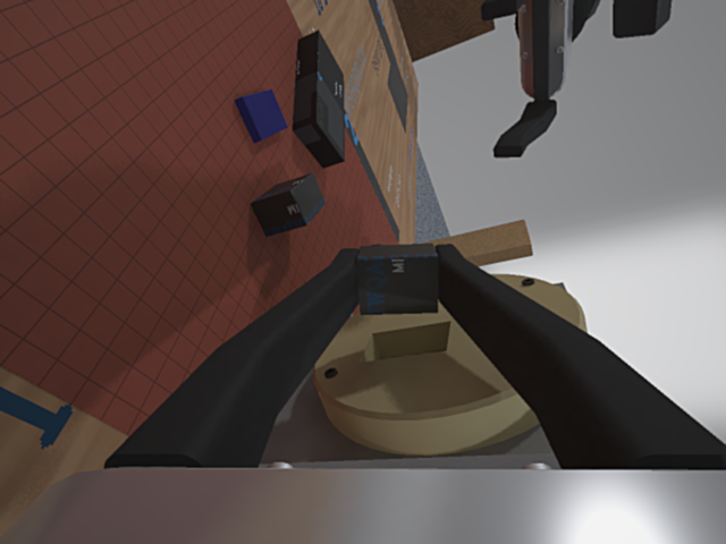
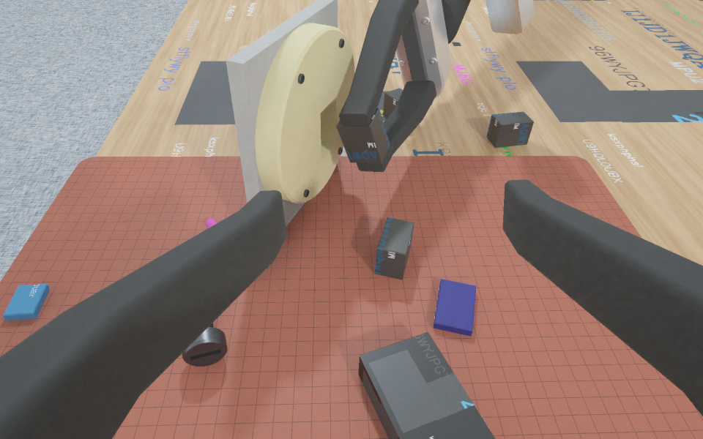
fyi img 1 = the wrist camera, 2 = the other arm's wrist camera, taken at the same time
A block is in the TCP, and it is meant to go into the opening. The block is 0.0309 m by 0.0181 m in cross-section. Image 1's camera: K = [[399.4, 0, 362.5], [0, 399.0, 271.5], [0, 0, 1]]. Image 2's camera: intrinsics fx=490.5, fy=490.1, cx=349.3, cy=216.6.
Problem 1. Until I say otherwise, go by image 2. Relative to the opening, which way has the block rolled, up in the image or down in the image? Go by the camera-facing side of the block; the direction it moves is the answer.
Down
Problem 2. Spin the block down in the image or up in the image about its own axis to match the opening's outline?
Up
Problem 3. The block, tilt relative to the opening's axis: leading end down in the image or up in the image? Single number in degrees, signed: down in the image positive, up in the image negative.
12
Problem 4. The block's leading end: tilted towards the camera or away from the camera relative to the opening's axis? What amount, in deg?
Away, 9°
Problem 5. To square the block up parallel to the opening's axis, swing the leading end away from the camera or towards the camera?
Towards
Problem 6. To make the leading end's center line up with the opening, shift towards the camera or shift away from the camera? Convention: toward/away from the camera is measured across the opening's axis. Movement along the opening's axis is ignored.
Away
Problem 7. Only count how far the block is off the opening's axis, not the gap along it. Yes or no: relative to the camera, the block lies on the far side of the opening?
No
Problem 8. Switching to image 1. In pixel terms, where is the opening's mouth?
[405, 341]
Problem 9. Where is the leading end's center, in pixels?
[398, 305]
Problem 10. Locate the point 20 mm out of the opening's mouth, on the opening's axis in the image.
[392, 298]
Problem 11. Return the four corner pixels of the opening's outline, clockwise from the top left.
[372, 333], [450, 320], [446, 350], [357, 362]
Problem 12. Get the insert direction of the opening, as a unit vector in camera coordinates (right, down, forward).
[0.31, 0.91, 0.28]
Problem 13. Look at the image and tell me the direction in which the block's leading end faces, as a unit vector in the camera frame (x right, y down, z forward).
[0.07, 0.94, 0.35]
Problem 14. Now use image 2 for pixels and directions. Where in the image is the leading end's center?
[347, 135]
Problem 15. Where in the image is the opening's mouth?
[328, 129]
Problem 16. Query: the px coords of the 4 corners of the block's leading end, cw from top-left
[345, 109], [358, 144], [349, 161], [336, 126]
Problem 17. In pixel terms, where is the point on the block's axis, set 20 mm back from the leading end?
[375, 136]
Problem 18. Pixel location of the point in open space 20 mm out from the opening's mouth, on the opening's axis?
[355, 136]
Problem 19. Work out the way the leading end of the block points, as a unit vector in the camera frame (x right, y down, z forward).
[-0.89, -0.08, 0.44]
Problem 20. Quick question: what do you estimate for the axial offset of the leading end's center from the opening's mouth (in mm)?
15.4 mm
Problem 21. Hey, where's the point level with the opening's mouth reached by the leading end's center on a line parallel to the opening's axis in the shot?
[326, 130]
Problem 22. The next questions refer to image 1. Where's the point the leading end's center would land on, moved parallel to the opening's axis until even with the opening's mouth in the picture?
[408, 337]
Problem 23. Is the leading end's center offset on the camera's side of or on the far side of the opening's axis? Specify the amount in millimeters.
Far side, 2.9 mm
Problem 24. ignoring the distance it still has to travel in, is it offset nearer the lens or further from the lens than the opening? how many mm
further from the lens, 2.9 mm
